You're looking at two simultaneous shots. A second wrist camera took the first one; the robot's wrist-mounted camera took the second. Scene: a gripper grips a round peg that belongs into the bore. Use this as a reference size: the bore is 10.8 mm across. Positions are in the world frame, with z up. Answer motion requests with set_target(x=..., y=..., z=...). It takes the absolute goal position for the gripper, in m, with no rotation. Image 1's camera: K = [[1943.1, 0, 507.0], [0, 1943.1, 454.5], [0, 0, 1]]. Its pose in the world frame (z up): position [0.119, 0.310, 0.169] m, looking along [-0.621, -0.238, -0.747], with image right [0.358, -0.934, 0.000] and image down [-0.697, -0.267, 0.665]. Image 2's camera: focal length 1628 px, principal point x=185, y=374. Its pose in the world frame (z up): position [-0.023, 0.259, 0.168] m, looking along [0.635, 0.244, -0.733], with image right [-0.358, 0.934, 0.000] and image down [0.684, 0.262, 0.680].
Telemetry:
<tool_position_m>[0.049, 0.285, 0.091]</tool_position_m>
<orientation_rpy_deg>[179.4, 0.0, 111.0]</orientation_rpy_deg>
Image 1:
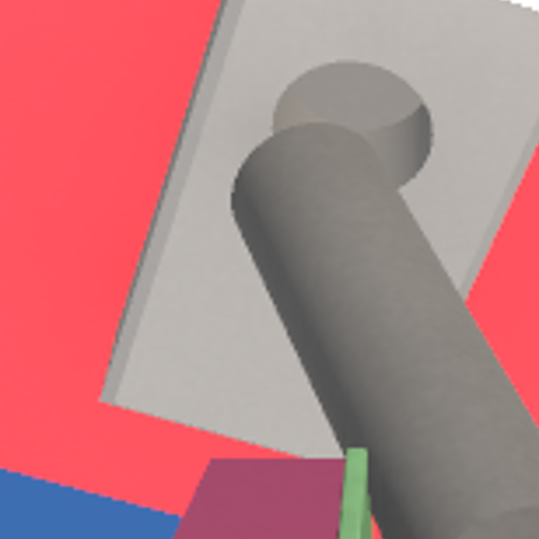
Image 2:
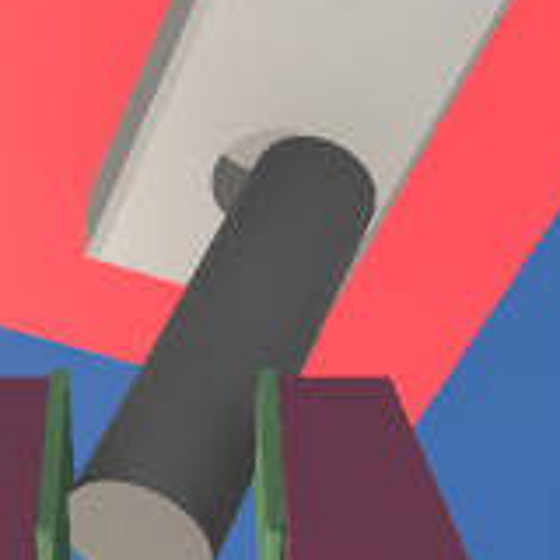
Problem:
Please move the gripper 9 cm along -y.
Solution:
set_target(x=0.049, y=0.195, z=0.091)

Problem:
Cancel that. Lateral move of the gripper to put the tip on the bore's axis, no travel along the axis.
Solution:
set_target(x=0.052, y=0.283, z=0.091)
